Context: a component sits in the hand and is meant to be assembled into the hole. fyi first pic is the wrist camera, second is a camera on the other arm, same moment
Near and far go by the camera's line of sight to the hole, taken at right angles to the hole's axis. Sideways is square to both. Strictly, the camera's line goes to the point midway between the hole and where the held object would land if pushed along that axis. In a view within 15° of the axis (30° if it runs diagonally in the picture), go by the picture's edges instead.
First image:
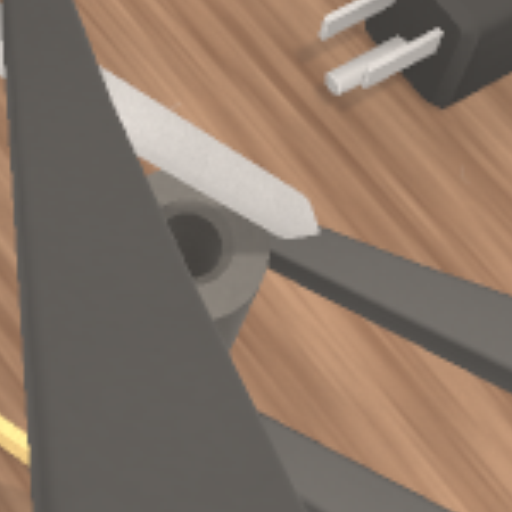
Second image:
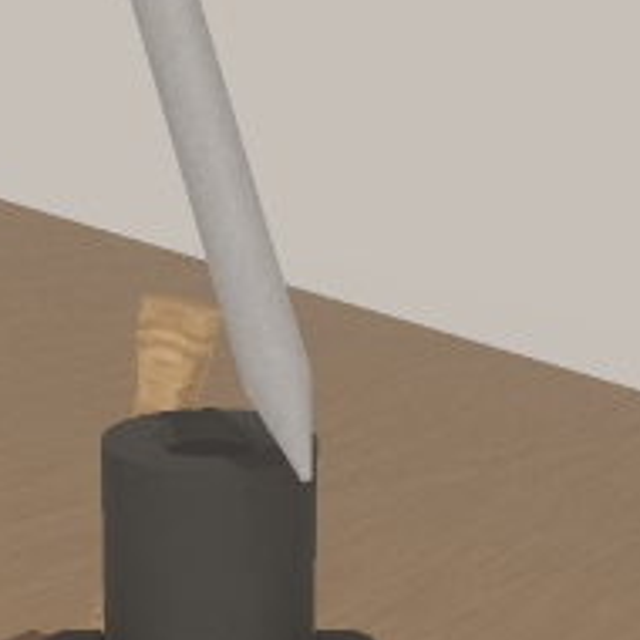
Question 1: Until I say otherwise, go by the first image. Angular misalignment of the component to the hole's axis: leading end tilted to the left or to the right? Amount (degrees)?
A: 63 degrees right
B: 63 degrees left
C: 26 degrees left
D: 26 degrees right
D

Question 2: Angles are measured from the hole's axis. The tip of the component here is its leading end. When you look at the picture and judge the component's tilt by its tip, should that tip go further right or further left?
The tip should go further left.

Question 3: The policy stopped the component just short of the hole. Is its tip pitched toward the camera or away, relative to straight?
Its tip is pitched away from the camera.

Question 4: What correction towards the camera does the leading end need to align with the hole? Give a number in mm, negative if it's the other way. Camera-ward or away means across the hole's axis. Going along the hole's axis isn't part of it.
5.5

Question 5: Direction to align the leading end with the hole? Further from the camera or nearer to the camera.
Nearer

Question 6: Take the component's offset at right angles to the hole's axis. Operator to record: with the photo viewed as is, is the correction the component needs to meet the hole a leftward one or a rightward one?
Leftward

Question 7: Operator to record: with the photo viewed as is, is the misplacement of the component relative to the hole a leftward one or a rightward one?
Rightward
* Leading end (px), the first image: x=316, y=230
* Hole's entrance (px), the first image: x=189, y=242
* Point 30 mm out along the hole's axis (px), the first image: x=233, y=113
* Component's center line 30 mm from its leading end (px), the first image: x=164, y=139
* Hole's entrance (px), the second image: x=209, y=438
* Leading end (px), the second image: x=307, y=480
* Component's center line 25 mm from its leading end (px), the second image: x=189, y=82
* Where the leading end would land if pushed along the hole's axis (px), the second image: x=307, y=485
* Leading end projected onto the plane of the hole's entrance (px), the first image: x=315, y=232

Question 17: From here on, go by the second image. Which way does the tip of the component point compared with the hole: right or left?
Right

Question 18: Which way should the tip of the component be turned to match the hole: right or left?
Left

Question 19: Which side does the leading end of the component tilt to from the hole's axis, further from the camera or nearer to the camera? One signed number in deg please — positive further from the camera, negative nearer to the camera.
-27

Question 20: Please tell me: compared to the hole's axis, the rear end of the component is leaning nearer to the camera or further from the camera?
Further
